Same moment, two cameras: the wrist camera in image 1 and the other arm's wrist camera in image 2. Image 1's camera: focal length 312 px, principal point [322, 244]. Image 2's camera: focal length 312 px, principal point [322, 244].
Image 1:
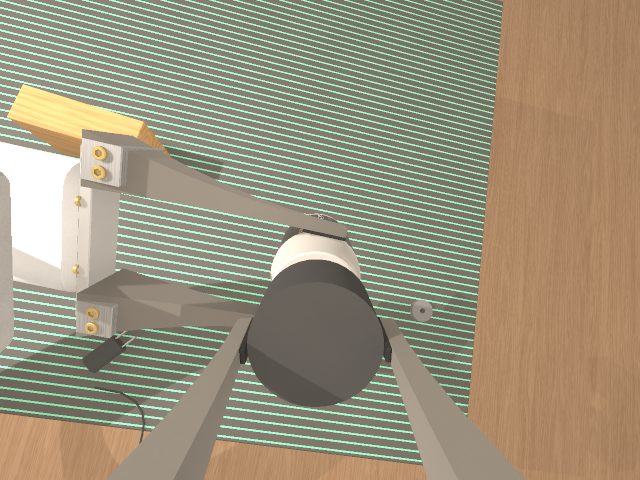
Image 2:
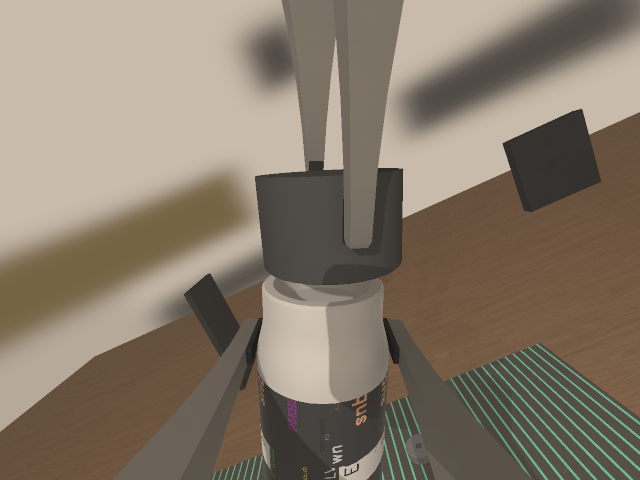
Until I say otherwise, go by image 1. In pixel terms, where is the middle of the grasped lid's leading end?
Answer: [316, 311]
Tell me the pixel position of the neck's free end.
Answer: [315, 296]
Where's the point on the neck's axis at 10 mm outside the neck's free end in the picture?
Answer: [315, 306]
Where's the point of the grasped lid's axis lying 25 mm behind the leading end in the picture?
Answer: [315, 340]
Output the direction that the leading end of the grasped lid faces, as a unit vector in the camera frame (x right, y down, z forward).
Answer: [-0.01, -0.21, 0.98]
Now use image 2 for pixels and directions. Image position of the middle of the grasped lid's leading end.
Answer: [332, 259]
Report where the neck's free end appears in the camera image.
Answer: [322, 281]
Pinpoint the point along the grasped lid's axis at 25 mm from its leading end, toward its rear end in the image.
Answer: [329, 187]
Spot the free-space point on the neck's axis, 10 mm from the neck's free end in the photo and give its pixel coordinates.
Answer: [322, 254]
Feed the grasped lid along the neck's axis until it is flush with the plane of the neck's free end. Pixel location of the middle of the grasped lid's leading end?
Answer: [332, 279]
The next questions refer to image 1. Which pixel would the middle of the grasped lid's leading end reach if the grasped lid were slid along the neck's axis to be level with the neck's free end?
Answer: [316, 303]
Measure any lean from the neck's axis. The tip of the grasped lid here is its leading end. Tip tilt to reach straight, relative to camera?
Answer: 3° toward the camera.
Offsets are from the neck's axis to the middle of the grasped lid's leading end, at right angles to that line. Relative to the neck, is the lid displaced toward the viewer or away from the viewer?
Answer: Away from the viewer
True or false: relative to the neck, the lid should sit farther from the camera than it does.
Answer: False
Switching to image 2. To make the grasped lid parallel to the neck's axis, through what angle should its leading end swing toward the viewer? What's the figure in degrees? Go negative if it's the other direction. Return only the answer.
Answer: 1
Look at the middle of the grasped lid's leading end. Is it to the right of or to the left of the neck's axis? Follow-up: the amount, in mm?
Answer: right, 3.4 mm
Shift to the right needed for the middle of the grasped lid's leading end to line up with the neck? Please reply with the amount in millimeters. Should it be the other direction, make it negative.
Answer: -3.4
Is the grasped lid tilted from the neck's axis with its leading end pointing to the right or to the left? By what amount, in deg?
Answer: right, 3°
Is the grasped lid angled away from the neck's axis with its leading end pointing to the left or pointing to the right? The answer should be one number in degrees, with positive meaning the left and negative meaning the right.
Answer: -3
